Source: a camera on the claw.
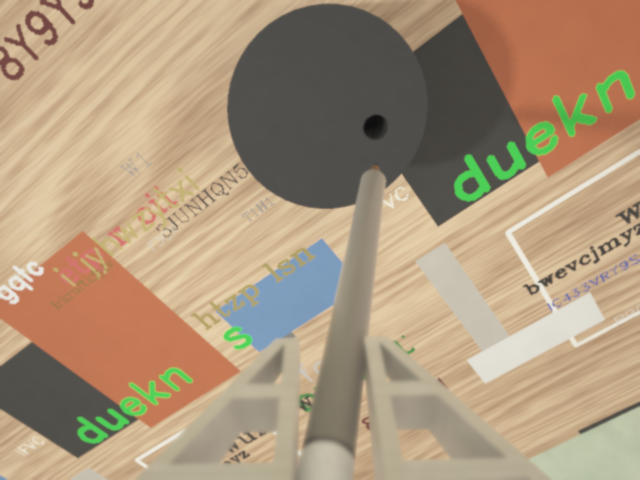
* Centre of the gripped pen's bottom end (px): (376, 164)
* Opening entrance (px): (375, 127)
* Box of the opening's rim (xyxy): [363, 114, 388, 139]
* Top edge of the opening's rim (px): (376, 114)
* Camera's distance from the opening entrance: 16.7 cm
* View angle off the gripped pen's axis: 24 degrees
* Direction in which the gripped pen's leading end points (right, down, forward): [0.17, -0.54, 0.82]
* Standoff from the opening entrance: 17.9 mm
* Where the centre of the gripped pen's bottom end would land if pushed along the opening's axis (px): (368, 150)

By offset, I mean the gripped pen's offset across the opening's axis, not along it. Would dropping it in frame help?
No

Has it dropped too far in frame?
Yes

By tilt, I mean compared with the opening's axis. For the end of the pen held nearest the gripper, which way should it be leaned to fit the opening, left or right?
right

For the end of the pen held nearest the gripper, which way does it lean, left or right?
left

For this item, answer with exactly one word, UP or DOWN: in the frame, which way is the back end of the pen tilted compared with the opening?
DOWN

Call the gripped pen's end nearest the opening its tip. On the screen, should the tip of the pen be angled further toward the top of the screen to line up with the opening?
No
